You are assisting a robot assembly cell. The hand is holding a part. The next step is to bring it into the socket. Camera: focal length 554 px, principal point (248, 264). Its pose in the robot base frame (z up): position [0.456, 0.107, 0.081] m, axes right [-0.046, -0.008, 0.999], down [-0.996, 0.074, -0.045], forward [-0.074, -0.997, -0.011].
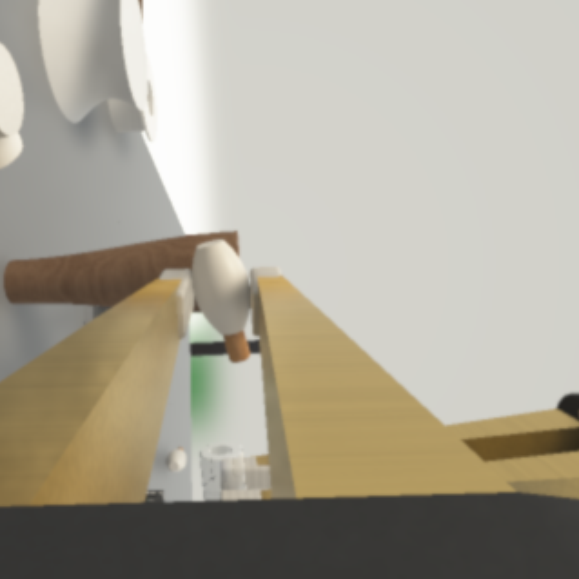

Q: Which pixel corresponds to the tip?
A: (240, 358)

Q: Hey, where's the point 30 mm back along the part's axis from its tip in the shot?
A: (215, 264)

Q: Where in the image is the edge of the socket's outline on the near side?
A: (221, 455)

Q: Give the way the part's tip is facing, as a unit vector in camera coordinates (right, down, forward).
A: [0.23, 0.95, 0.21]

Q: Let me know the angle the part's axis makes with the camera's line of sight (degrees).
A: 69°

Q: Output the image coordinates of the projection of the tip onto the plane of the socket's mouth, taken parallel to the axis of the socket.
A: (247, 453)

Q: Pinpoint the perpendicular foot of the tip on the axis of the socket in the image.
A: (213, 357)

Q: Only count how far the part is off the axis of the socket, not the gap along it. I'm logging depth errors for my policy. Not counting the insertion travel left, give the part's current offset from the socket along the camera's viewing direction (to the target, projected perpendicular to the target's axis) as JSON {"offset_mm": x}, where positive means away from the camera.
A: {"offset_mm": -4.5}

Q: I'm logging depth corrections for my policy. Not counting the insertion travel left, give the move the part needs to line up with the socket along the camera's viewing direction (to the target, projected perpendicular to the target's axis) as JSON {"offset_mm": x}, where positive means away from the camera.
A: {"offset_mm": 4.5}

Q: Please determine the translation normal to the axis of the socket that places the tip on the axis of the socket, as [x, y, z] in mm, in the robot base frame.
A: [-0.2, -4.0, -8.5]

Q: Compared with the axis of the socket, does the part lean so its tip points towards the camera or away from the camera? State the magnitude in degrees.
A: away, 7°

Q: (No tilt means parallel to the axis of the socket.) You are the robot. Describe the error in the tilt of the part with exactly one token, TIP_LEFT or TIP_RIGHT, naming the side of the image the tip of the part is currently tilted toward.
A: TIP_RIGHT

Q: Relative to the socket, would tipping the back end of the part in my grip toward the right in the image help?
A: Yes
